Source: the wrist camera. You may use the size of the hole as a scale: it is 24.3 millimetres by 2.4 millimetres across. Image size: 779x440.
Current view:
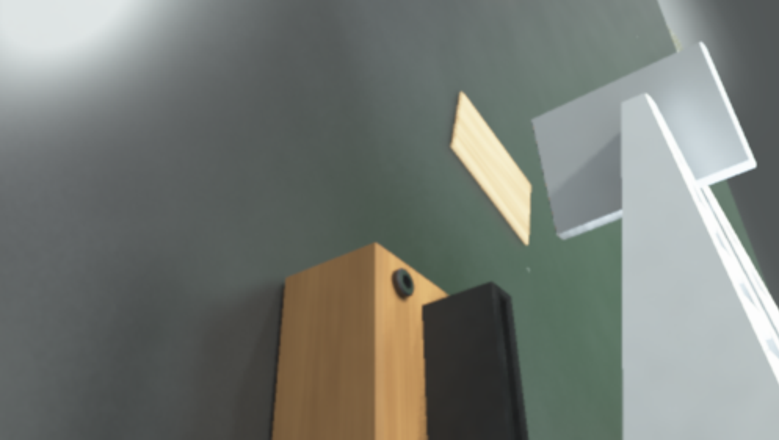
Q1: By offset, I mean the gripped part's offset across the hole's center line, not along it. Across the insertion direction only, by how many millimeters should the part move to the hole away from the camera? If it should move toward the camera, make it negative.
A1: -18.7 mm
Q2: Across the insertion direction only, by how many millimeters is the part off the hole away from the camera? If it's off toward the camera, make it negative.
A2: +18.7 mm
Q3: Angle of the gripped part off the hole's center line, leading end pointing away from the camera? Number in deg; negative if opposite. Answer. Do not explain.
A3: 0
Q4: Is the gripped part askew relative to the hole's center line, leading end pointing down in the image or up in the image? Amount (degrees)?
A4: Down, 1 degree
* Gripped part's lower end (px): (545, 177)
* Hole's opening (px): (512, 371)
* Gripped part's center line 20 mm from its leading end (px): (654, 130)
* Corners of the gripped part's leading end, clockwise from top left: (530, 119), (536, 125), (562, 240), (556, 235)
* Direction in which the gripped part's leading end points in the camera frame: [-0.78, 0.44, 0.44]
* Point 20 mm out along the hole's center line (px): (637, 336)
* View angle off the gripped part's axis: 72 degrees
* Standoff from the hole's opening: 9.9 mm
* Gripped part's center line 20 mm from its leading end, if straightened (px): (655, 133)
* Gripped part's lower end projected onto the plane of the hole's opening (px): (496, 196)
